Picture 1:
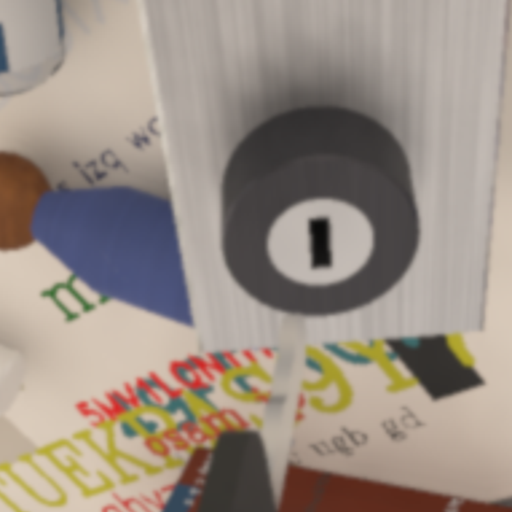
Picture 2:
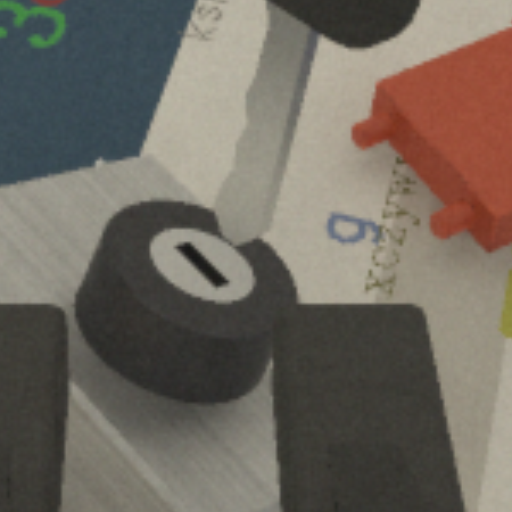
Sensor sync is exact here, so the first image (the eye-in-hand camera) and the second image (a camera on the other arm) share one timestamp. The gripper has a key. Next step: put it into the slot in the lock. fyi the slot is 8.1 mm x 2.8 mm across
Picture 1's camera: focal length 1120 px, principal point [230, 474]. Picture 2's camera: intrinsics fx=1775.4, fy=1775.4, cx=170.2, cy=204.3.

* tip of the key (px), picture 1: [297, 322]
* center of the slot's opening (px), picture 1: [320, 243]
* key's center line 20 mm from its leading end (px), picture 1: [275, 428]
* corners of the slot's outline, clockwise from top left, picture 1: [307, 218], [330, 216], [332, 267], [311, 269]
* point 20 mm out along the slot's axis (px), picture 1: [329, 351]
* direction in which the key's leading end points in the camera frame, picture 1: [0.16, -0.69, 0.70]
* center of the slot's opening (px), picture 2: [202, 264]
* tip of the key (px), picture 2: [235, 237]
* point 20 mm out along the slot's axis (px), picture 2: [263, 134]
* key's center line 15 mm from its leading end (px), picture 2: [260, 132]
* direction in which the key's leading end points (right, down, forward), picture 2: [-0.17, 0.79, 0.59]
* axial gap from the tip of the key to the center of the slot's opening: 9.2 mm
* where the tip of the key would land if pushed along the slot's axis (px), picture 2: [207, 296]
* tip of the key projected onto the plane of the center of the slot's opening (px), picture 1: [294, 275]
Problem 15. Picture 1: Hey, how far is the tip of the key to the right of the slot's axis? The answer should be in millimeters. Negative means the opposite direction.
-3.6
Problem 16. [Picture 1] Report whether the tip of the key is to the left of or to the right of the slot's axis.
left
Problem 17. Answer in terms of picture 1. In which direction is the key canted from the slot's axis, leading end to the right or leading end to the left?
right
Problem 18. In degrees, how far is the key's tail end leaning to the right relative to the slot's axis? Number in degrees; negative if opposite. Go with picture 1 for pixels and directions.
-8.9
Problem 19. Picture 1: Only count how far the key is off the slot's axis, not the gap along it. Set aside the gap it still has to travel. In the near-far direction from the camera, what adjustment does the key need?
Move it nearer the camera.
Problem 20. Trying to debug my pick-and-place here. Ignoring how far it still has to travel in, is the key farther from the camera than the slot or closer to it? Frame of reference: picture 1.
Farther
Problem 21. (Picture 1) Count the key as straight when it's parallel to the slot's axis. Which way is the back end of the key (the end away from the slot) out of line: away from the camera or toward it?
Toward it
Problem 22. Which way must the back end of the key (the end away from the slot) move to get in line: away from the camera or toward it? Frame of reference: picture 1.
Away from the camera
